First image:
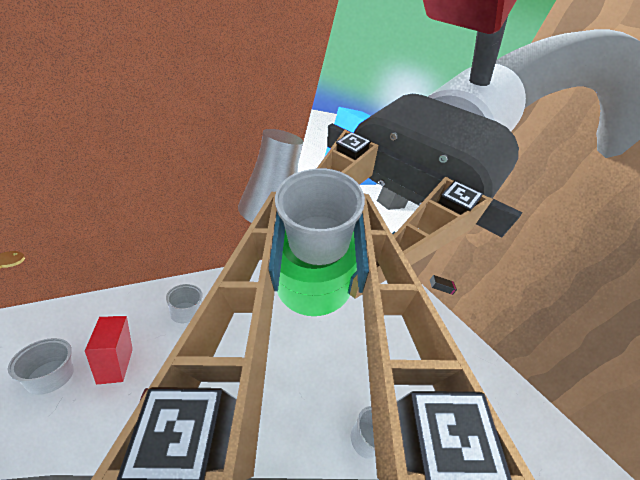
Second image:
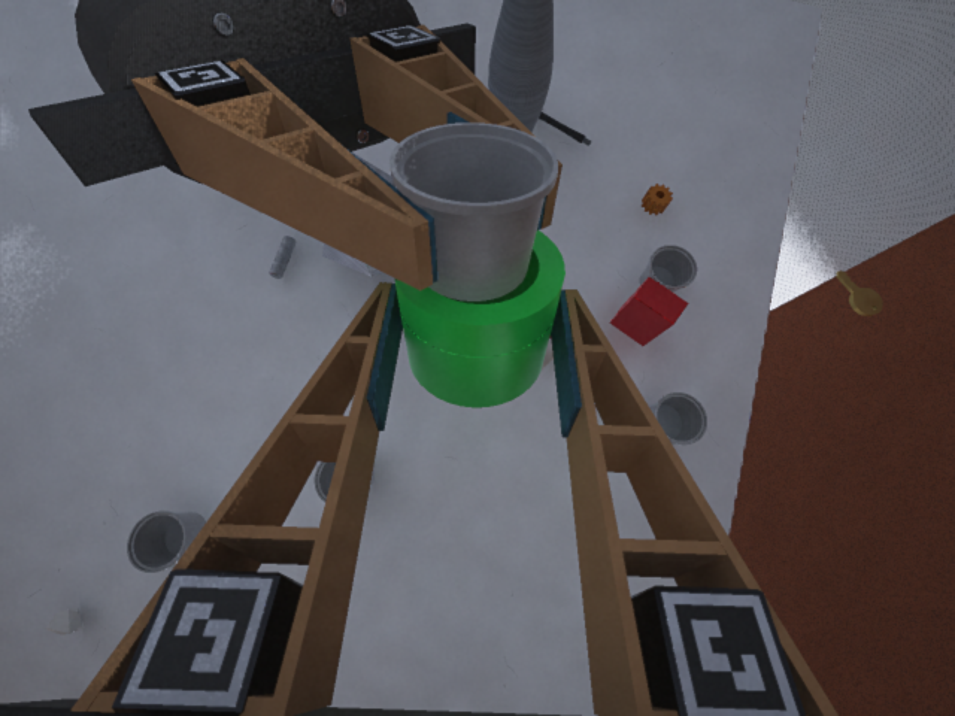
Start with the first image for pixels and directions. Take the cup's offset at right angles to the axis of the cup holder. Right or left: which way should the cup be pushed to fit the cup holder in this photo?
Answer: It should be pushed to the left.
